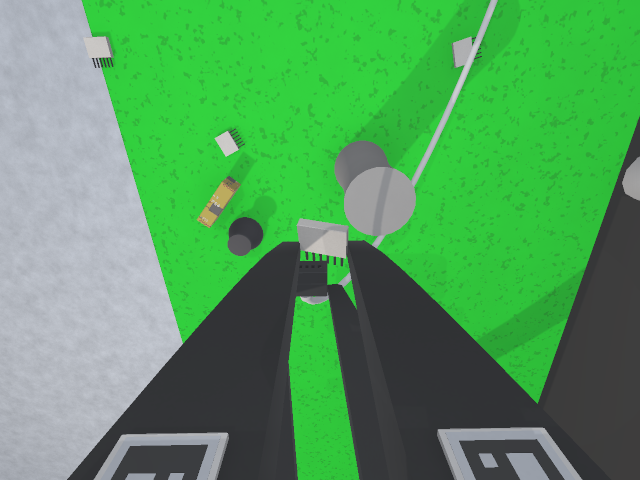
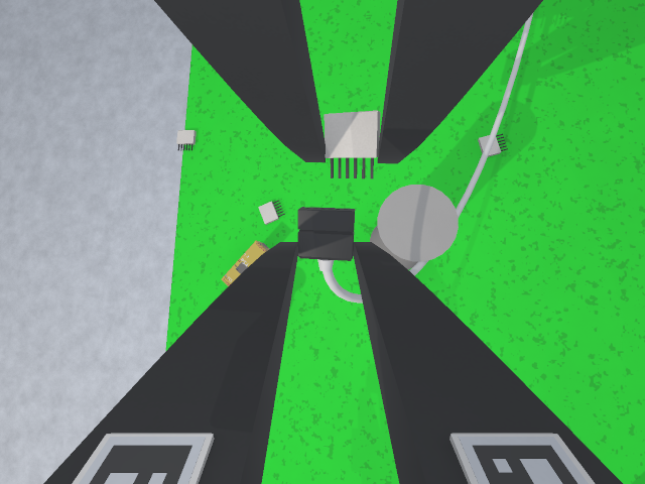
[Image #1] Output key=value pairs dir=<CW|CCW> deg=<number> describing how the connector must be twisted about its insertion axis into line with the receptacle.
dir=CCW deg=15.8

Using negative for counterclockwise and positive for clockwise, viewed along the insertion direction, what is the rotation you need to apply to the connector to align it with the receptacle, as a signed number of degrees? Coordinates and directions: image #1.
-15.8°

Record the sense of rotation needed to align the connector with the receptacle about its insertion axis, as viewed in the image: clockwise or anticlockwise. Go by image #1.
anticlockwise

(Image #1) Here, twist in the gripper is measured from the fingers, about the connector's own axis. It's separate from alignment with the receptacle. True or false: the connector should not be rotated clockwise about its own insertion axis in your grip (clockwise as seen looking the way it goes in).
True

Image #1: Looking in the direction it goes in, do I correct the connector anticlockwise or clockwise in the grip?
anticlockwise

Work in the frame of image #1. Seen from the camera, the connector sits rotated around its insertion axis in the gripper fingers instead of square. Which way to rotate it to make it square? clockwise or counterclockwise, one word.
counterclockwise

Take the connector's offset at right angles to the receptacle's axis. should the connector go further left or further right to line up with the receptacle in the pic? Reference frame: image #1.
further left

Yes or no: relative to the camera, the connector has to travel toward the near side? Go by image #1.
No

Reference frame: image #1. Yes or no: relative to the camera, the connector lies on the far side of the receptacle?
No

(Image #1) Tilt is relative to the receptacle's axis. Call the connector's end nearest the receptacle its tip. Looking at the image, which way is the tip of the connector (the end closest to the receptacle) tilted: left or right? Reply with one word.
right

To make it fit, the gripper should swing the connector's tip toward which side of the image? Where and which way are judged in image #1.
Left

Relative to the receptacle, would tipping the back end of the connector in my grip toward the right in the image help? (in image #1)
Yes
